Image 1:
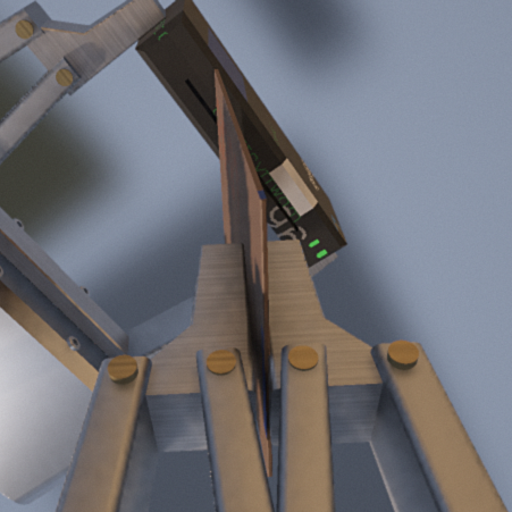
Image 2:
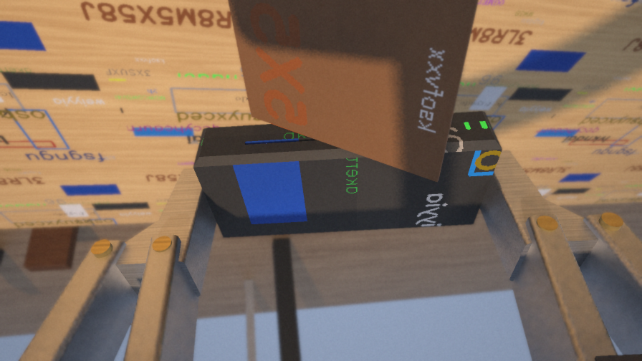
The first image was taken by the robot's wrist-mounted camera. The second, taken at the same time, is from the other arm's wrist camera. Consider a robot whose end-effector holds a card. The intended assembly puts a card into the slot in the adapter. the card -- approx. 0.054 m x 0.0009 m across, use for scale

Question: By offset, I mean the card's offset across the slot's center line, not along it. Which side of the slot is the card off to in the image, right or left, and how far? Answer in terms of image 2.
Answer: Left, 2.3 mm
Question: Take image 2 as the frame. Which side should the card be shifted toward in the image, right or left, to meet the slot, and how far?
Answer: Right, 2.3 mm
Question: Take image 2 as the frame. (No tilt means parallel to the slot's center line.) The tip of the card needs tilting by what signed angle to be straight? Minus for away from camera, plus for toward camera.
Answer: -3.9°
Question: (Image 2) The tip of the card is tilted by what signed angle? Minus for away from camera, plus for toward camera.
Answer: +3.9°
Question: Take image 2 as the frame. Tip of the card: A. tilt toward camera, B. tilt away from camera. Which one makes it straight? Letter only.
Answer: B
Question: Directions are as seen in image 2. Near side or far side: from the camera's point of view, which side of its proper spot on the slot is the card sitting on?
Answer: Near side
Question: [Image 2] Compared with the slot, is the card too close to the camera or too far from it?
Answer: Too close
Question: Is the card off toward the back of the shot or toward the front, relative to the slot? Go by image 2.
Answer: Toward the front
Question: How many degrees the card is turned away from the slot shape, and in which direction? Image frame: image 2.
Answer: 32.6° clockwise
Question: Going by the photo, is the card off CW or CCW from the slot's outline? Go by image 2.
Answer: It's off 32.6° CW.
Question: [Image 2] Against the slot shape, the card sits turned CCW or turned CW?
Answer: CW
